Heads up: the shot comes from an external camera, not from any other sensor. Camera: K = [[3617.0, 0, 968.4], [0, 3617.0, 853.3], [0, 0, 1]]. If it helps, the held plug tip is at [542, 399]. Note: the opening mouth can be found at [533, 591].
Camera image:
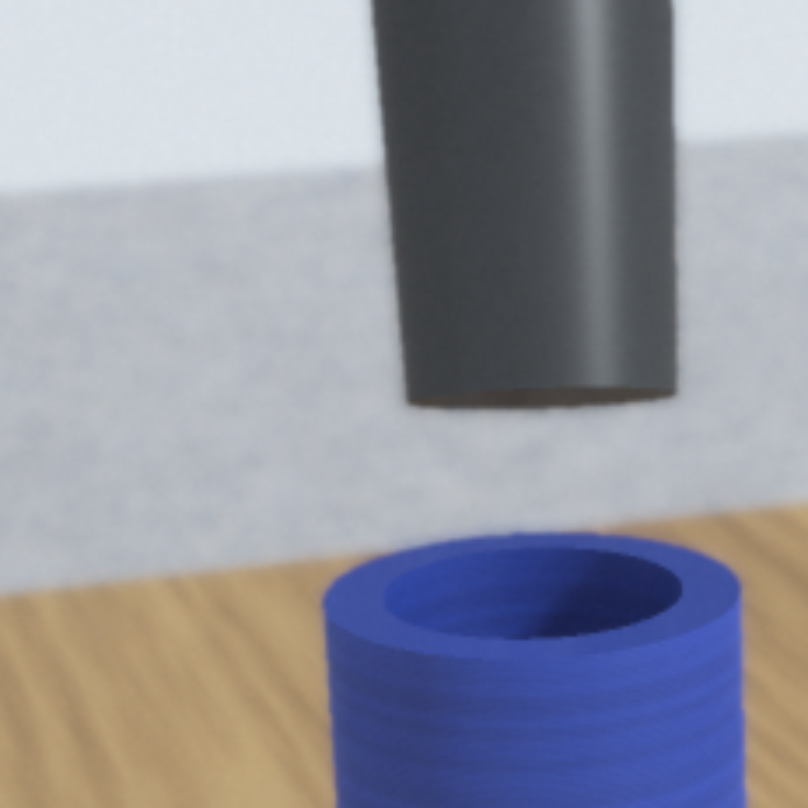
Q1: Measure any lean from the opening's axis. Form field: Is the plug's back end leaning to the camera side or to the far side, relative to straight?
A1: The back end leans 19° to the far side.

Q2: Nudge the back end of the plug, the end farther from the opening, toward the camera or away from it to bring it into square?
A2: Toward the camera

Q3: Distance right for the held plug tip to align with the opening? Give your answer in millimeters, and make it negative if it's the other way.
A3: -1.0

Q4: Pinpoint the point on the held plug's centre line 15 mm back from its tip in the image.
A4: [529, 135]

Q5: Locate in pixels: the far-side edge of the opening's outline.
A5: [531, 547]

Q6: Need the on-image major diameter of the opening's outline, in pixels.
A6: 300

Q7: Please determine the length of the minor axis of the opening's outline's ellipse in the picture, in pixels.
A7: 91

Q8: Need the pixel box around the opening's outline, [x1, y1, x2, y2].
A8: [382, 547, 682, 639]

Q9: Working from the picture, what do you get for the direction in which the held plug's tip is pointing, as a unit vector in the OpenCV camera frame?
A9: [0.05, 1.00, 0.05]

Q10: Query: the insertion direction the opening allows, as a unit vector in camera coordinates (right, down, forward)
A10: [0.00, 0.93, 0.37]

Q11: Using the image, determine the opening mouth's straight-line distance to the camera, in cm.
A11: 21.2 cm

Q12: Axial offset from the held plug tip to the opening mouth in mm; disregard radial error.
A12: 11.3 mm

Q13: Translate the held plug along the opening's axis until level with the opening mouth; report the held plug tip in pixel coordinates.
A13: [551, 588]
